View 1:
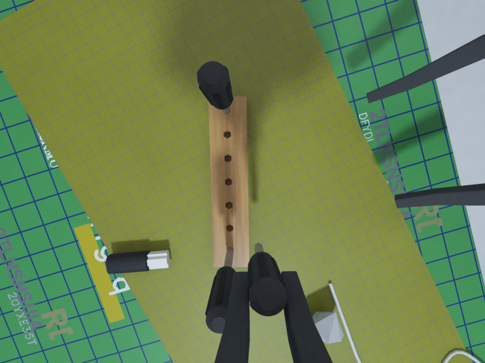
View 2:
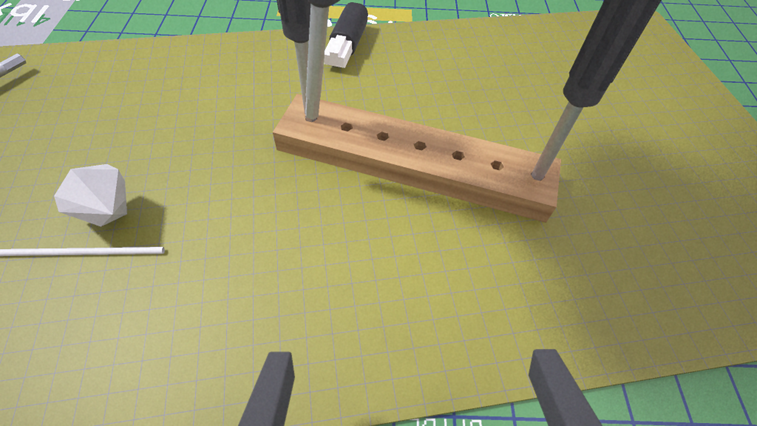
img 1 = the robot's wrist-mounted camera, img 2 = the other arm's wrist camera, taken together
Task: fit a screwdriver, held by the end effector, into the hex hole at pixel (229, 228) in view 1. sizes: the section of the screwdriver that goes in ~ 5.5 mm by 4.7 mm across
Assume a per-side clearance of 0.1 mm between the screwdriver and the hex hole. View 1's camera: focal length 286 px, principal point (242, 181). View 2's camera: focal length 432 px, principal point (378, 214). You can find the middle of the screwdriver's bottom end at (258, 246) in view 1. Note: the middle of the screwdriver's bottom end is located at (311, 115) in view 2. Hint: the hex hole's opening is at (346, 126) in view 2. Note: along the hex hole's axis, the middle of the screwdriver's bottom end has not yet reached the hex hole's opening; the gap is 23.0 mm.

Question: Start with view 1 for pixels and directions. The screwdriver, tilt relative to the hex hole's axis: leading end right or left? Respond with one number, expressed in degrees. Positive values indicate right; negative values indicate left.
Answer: 1

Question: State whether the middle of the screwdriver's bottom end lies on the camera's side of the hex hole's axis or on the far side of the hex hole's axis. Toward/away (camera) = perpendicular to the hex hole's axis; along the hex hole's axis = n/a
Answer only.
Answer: Far side

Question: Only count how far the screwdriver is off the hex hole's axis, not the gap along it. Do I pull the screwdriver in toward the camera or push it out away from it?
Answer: Pull it in toward the camera, 6 mm.

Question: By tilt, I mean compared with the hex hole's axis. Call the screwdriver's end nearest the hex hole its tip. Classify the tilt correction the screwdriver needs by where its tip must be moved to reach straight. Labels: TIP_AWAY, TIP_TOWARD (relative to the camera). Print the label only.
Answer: TIP_TOWARD

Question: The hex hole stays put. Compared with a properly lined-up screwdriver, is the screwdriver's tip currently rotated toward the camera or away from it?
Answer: The tip is rotated 9° away from the camera.
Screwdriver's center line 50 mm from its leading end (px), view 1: (261, 264)
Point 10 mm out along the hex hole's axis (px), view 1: (228, 232)
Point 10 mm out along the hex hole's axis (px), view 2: (345, 110)
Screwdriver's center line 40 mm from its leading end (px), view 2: (318, 23)
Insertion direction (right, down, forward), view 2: [-0.03, 0.56, 0.83]
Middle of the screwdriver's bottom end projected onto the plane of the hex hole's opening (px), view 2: (316, 154)
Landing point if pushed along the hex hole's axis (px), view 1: (256, 236)

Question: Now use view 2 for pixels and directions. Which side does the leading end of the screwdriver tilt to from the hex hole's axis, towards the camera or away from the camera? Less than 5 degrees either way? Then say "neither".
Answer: neither

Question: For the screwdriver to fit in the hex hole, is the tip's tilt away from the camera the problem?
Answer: Yes
